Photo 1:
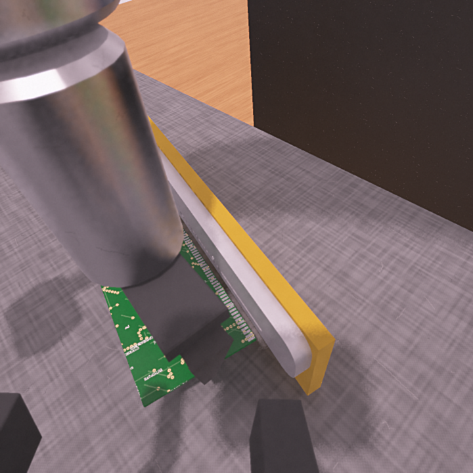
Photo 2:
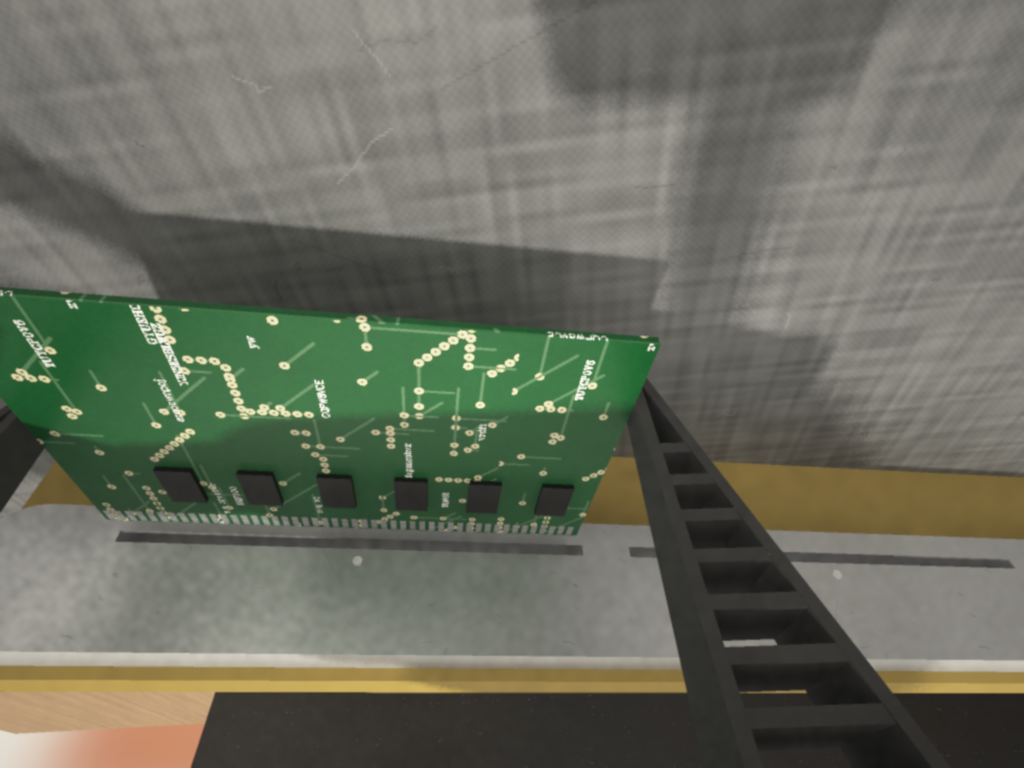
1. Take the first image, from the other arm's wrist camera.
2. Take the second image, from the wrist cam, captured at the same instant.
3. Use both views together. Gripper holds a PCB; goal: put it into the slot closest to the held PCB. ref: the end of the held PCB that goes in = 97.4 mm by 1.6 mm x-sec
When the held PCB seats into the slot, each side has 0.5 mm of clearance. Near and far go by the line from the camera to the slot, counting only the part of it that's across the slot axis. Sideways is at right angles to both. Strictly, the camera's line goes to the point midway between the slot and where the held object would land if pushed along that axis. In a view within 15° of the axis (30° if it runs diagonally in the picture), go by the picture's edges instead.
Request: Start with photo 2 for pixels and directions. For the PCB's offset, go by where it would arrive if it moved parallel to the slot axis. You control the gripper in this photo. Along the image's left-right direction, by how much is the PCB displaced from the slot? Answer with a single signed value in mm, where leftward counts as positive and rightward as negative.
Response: +0.8 mm
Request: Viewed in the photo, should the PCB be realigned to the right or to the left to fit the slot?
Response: Right
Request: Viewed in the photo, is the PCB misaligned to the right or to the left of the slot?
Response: Left
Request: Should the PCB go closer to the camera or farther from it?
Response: Closer
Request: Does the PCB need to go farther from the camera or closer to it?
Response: Closer to the camera, by 2.7 mm.
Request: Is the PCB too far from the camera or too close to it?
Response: Too far from the camera, by 2.7 mm.
